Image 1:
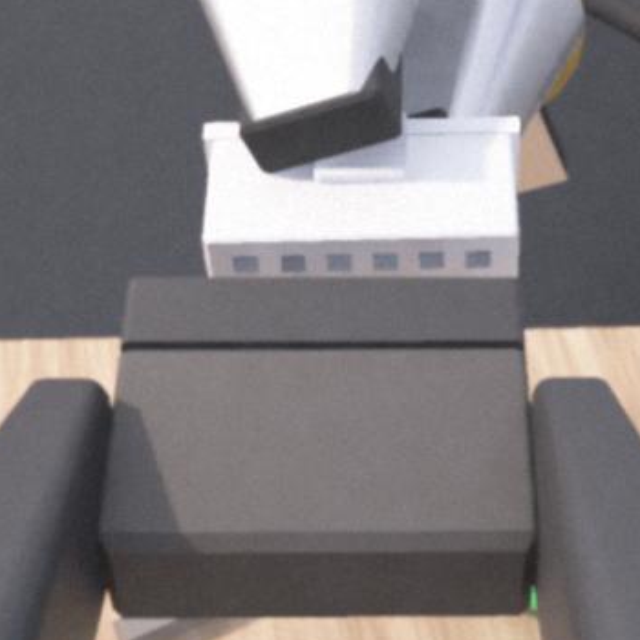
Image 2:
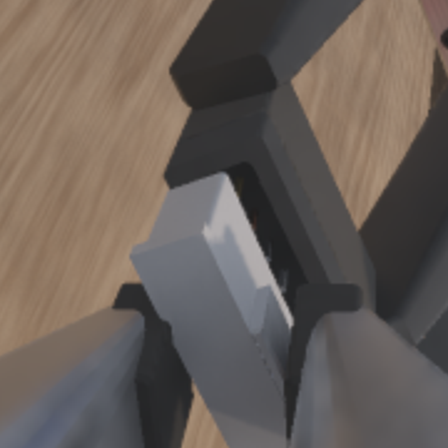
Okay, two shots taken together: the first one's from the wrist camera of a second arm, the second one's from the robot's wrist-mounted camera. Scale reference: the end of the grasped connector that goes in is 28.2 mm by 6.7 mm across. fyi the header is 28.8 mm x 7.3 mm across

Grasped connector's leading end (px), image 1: (362, 262)
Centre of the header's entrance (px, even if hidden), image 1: (327, 322)
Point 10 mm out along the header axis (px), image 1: (329, 238)
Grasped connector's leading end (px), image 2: (249, 296)
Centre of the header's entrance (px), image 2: (273, 281)
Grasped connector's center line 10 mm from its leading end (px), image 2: (238, 349)
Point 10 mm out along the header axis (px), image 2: (265, 329)
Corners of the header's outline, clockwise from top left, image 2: (187, 182), (249, 159), (352, 372), (294, 390)
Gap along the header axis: 0.0077 m
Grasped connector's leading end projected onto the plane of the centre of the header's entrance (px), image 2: (256, 261)
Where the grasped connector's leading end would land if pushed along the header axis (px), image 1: (361, 327)
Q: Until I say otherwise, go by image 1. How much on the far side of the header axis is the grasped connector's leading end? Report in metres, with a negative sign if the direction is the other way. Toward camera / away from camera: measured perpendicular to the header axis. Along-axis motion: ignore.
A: +0.0006
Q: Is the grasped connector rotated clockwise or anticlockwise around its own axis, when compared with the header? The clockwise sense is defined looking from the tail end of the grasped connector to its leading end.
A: Clockwise
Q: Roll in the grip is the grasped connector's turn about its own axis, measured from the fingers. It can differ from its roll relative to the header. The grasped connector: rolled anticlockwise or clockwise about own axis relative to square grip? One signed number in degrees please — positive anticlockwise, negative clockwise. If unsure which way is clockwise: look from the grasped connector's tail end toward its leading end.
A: +19
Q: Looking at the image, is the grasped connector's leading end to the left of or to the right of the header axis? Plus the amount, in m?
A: 0.0030 m right
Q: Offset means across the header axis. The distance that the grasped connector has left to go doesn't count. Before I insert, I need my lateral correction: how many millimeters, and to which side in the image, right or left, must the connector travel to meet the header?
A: 3.0 mm, left
